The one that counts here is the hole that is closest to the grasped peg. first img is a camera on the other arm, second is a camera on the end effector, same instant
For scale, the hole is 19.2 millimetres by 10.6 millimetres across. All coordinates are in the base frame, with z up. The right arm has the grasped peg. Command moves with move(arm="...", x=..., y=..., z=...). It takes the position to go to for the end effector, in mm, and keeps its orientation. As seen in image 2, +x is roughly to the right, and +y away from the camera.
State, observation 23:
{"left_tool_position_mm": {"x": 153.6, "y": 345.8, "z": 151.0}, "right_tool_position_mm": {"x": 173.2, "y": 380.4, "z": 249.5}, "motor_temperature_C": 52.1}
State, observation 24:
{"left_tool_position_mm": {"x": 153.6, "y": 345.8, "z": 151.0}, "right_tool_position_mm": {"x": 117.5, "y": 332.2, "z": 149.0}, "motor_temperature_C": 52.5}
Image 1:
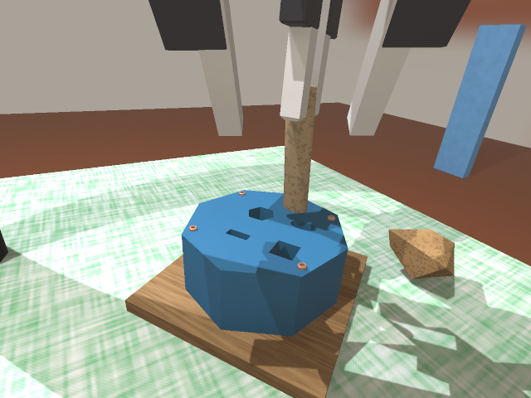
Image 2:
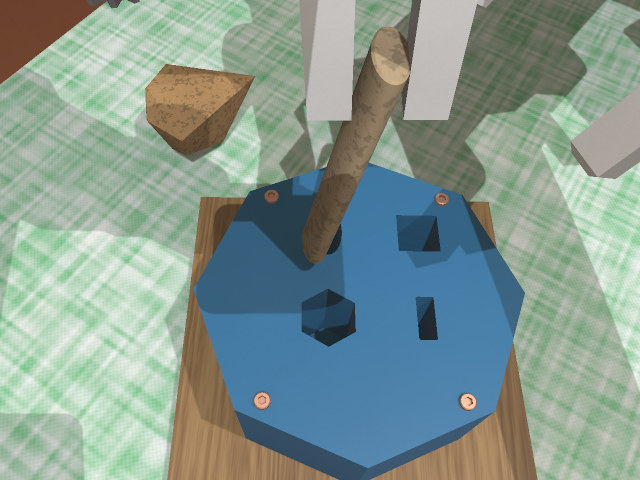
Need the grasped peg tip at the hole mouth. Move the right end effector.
move(arm="right", x=121.7, y=341.8, z=140.1)

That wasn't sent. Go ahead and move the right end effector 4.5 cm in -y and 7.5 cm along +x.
move(arm="right", x=192.5, y=287.2, z=149.0)
